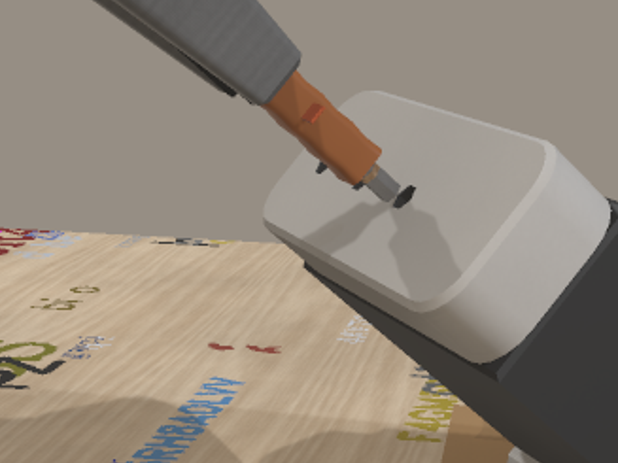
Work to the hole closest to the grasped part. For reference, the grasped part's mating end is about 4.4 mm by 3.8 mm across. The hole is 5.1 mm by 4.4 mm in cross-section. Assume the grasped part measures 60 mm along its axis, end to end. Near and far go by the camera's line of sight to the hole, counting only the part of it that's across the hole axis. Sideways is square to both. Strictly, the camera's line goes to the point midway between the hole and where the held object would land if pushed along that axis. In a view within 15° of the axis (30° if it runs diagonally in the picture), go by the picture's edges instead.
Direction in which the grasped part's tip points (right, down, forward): [0.62, 0.53, 0.58]
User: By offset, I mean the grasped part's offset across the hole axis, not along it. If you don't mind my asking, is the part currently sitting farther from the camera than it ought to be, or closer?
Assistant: farther
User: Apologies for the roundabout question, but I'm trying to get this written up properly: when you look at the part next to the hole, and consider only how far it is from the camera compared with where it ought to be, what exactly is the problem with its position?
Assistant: It's too far from the camera
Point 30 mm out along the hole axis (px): (278, 80)
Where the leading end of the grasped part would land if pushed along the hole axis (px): (396, 197)
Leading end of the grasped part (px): (391, 193)
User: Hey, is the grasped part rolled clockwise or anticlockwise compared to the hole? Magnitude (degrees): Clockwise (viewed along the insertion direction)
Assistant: Unclear from this view: probably between 8.0 degrees clockwise and 27.0 degrees anticlockwise. I'd look again from closer, or from another side.
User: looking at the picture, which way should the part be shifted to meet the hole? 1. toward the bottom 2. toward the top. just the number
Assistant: 2
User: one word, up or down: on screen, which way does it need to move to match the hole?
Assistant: up
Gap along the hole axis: 1.2 mm
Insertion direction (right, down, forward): [0.63, 0.53, 0.57]
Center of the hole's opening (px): (404, 197)
